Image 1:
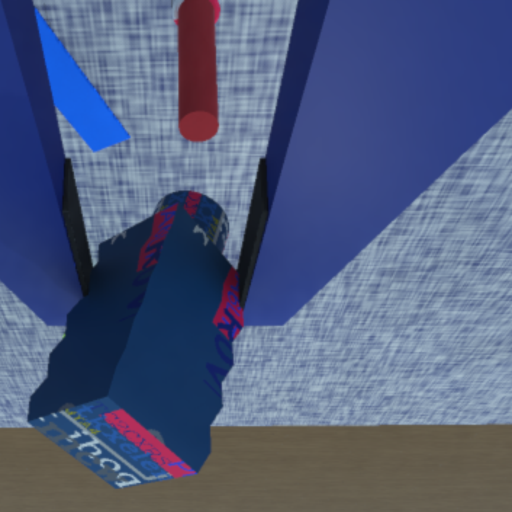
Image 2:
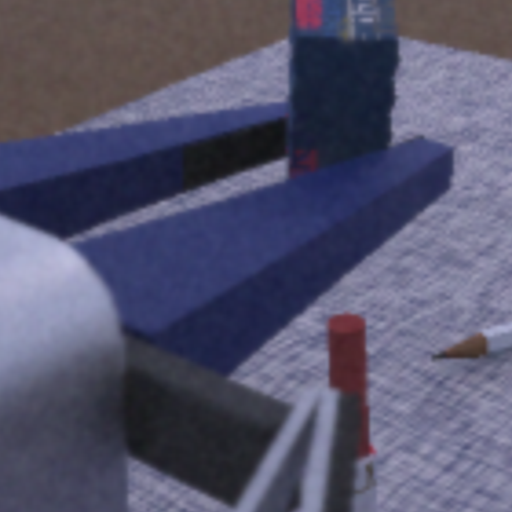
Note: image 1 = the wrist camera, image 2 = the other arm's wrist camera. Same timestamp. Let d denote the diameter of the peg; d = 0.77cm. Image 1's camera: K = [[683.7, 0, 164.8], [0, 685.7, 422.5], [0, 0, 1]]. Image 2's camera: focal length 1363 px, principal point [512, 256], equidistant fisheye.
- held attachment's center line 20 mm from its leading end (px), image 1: [161, 307]
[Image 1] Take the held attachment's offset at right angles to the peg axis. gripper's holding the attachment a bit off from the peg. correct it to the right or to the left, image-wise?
to the right
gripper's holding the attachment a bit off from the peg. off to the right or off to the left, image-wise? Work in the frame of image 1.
to the left
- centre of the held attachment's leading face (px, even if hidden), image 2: [331, 213]
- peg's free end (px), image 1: [198, 127]
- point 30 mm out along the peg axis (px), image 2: [341, 183]
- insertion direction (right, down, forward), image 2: [-0.02, 0.89, 0.45]
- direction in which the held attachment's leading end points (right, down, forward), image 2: [-0.13, 0.71, 0.69]
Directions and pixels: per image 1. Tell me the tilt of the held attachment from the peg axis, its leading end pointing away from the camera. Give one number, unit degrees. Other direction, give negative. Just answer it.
12
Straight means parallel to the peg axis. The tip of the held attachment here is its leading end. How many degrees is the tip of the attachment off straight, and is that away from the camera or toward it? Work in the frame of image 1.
12°, away from the camera
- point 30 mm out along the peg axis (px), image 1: [201, 258]
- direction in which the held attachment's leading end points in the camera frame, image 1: [0.25, -0.81, 0.53]
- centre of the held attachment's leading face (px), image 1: [191, 222]
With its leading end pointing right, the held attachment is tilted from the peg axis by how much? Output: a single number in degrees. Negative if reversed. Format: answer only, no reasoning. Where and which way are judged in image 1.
14
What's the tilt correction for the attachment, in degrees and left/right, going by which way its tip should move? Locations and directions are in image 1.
14° left
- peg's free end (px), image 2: [346, 322]
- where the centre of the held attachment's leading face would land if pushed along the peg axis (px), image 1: [189, 104]
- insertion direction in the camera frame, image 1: [0.00, -0.93, 0.37]
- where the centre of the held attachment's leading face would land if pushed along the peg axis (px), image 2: [336, 337]
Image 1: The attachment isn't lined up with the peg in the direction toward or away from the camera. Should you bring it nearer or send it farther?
Farther
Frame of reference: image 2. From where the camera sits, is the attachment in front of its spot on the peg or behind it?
in front
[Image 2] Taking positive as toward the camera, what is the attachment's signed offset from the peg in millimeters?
+5 mm
